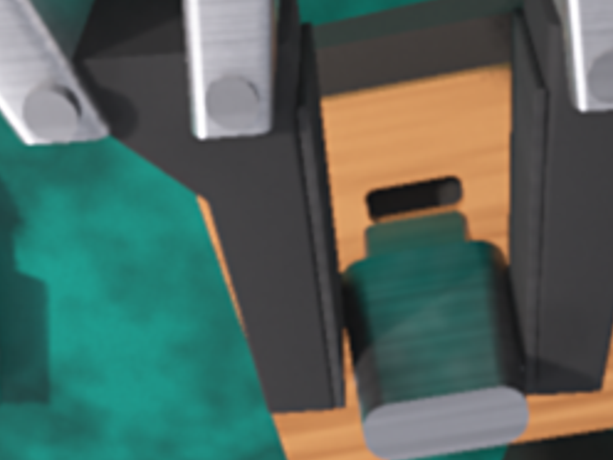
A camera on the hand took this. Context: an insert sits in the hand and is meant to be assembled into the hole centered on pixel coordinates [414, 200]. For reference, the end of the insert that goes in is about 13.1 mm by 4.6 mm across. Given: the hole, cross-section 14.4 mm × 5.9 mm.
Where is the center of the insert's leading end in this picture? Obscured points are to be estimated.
(415, 232)
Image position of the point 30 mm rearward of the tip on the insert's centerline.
(439, 384)
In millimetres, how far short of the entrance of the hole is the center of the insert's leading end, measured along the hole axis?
24.5 mm
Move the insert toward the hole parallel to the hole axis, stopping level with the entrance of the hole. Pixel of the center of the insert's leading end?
(407, 137)
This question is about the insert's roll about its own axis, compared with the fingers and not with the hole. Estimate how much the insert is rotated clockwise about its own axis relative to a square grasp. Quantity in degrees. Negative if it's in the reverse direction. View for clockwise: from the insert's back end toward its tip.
-5
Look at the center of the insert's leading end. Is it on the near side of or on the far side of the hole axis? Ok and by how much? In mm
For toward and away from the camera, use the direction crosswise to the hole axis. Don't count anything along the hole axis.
Near side, 9.9 mm
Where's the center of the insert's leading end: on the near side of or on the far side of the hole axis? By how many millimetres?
Near side, 9.9 mm
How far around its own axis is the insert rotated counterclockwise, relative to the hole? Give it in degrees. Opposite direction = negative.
-2
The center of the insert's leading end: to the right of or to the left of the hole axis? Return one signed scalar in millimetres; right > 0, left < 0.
-0.3
